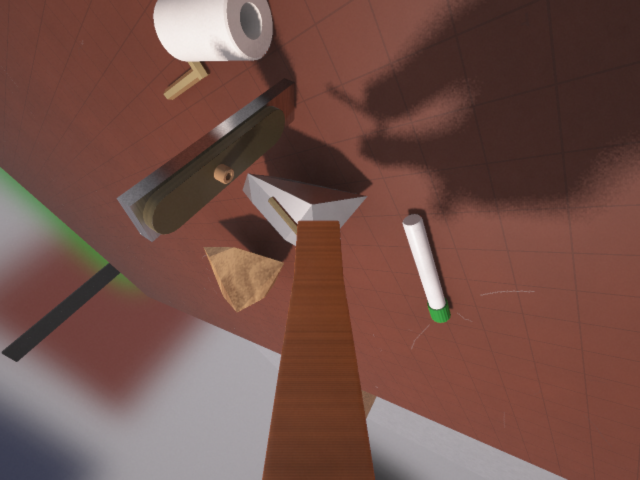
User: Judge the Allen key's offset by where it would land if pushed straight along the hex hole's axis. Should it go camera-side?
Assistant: Yes.

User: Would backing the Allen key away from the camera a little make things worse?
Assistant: Yes

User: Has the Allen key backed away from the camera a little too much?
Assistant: Yes

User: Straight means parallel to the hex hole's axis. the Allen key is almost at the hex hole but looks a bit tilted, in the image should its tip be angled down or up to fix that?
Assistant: its tip should be angled down.
